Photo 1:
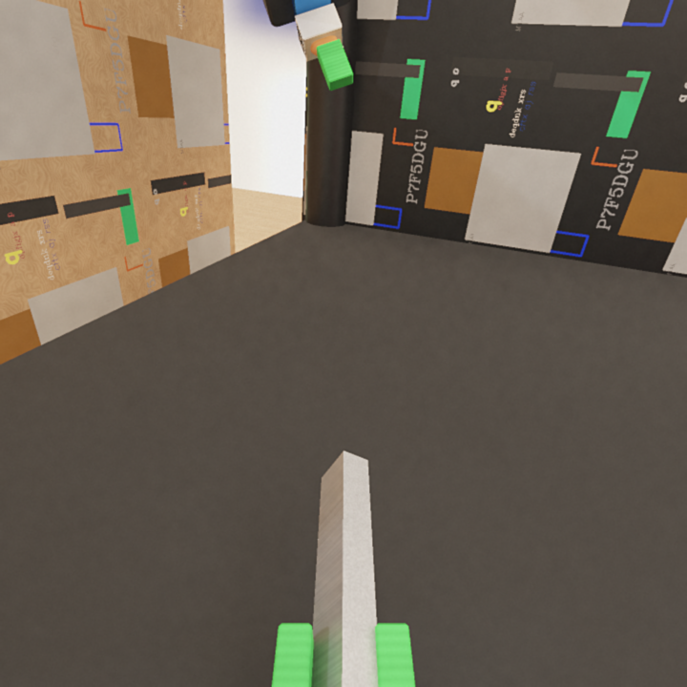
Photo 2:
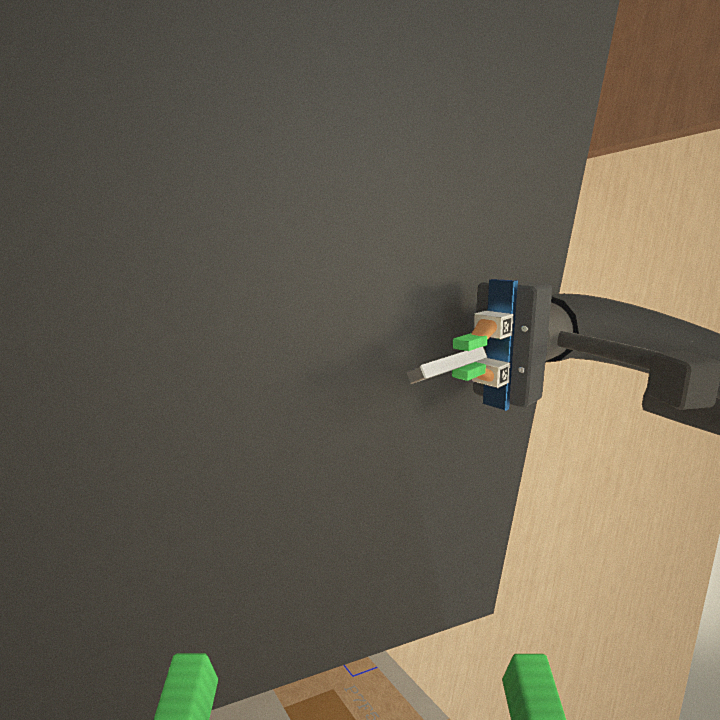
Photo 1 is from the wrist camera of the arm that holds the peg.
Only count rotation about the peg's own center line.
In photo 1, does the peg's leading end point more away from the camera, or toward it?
Away
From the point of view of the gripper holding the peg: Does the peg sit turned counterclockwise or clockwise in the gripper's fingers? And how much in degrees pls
Clockwise, 29°
